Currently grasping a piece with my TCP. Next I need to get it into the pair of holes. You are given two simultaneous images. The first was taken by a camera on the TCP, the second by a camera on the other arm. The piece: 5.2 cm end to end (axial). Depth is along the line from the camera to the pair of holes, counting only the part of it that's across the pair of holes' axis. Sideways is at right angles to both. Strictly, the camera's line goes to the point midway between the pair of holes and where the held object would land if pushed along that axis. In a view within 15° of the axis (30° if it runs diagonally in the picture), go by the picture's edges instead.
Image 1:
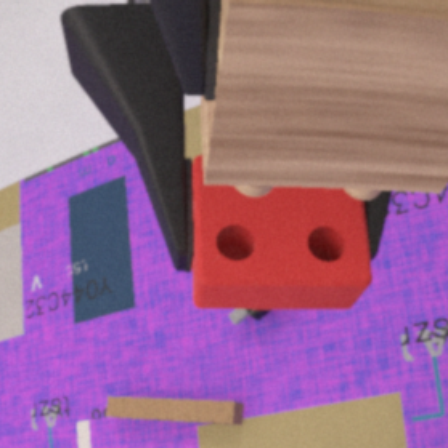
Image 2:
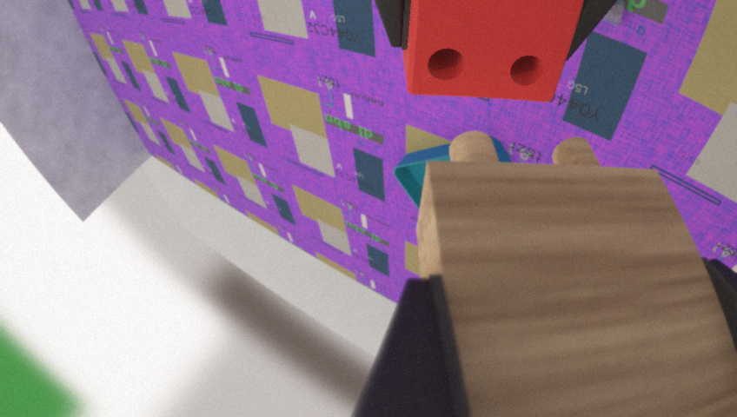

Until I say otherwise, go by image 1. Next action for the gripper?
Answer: It's lined up and straight, so slide it straight in.
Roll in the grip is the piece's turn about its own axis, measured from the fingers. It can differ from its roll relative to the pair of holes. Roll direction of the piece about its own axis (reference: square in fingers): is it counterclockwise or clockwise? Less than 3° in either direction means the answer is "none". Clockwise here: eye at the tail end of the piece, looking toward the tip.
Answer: none
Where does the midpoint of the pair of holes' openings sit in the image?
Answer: (281, 243)
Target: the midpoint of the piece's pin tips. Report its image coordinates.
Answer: (307, 180)
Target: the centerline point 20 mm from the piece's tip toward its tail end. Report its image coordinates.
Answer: (333, 117)
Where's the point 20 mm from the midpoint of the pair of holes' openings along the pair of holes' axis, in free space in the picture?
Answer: (300, 198)
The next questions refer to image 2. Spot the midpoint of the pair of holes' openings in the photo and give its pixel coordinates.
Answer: (487, 67)
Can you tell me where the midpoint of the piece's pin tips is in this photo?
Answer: (523, 147)
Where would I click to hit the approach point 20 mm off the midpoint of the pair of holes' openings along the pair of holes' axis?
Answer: (512, 123)
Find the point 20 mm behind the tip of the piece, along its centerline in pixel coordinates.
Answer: (557, 245)
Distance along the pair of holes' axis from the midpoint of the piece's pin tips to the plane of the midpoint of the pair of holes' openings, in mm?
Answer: 27 mm
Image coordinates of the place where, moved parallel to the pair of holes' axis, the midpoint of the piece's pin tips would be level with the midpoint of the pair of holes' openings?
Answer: (488, 67)
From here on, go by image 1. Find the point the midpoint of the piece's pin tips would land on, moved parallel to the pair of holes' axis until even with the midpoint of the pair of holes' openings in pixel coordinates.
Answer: (281, 242)
